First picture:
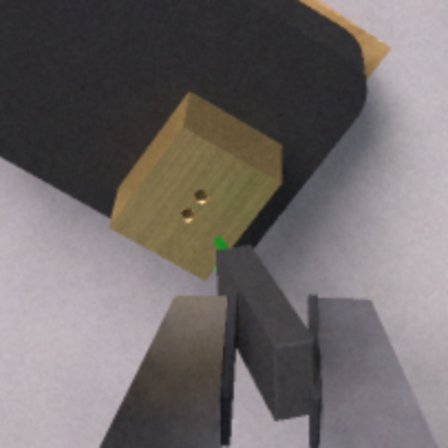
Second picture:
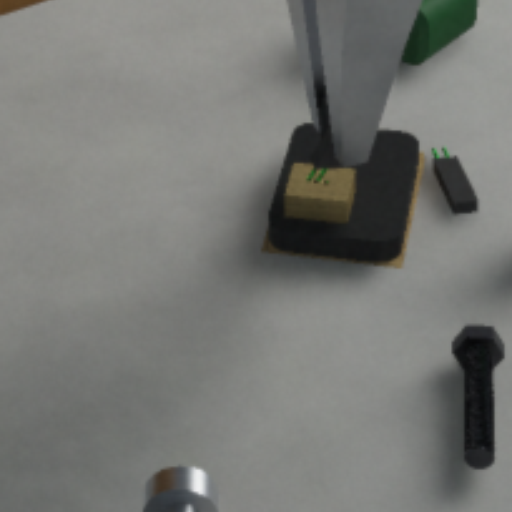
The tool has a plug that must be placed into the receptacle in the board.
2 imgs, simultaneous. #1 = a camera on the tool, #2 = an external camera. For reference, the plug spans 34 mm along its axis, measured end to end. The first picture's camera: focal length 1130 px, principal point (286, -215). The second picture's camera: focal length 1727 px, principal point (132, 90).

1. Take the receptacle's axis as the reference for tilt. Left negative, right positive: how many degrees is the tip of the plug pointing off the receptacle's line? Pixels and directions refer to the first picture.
-15°

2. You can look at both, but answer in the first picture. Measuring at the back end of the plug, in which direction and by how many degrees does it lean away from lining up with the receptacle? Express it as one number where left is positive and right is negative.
-15°

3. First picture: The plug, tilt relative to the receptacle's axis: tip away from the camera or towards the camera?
Away

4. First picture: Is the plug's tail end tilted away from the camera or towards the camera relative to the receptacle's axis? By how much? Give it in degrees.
19° towards

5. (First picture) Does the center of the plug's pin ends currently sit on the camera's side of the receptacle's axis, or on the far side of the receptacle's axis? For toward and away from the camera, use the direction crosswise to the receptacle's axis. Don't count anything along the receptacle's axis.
Far side

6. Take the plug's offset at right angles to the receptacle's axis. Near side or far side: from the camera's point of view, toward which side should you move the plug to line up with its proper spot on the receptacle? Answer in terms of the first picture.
Near side

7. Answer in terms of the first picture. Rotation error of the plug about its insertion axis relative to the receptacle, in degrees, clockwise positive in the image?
-33

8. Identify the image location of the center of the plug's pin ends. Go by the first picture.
(219, 253)

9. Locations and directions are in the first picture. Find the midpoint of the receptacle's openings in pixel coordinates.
(194, 205)

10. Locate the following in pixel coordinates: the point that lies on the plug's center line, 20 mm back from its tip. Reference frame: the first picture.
(258, 320)

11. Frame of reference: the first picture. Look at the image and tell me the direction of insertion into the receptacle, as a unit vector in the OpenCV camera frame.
[0.01, -0.28, 0.96]

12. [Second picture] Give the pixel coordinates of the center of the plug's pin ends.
(313, 179)

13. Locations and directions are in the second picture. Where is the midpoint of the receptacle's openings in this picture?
(320, 181)

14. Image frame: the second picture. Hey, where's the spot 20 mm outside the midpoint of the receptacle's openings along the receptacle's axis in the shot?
(320, 130)

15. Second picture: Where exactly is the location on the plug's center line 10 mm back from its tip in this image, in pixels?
(326, 159)

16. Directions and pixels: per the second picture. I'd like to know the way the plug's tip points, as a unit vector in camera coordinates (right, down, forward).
[-0.30, 0.64, 0.71]

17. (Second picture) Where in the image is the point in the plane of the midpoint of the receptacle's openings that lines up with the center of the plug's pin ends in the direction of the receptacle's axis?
(313, 192)

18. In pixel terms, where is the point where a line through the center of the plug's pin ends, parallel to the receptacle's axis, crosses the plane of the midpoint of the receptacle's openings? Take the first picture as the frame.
(221, 229)
